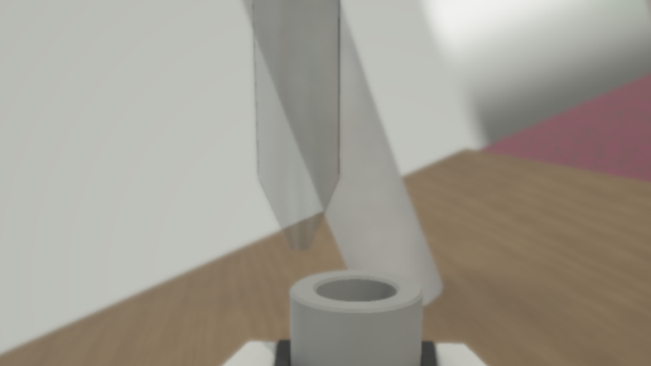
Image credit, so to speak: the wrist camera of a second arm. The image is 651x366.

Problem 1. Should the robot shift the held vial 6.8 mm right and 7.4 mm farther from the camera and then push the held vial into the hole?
Not yet. Swing the held vial's rear end 3 degrees farther from the camera, pivoting on its tip. Then make that move, and guide it straight in.
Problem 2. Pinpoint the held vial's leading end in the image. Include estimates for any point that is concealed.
x=299, y=247
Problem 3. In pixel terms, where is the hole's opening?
x=356, y=287
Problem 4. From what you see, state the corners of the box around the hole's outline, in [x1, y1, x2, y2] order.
[315, 276, 397, 300]
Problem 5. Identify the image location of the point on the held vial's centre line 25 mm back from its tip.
x=296, y=16
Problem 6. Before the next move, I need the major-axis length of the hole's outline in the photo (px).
81 px
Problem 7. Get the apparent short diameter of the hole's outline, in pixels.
25 px
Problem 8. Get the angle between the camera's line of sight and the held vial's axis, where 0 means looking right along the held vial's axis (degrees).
72 degrees
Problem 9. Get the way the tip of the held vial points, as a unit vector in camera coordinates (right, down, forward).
[-0.01, 0.94, 0.34]
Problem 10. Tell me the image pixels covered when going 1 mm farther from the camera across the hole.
2.4
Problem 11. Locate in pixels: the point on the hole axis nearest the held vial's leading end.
x=356, y=232
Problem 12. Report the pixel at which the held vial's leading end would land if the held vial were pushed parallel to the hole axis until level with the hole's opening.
x=300, y=307
